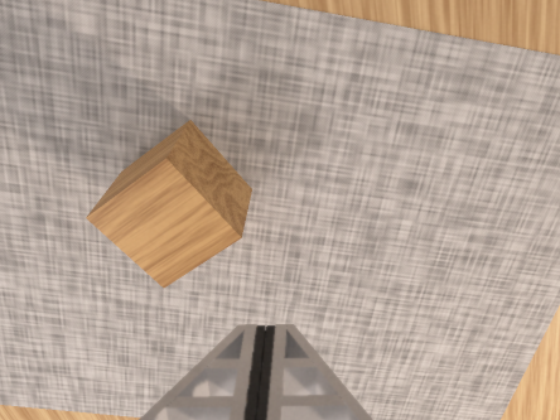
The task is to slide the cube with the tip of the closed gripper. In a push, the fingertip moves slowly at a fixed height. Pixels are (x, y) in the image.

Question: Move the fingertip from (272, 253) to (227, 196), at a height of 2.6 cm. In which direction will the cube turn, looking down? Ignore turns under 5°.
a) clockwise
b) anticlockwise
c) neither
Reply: b
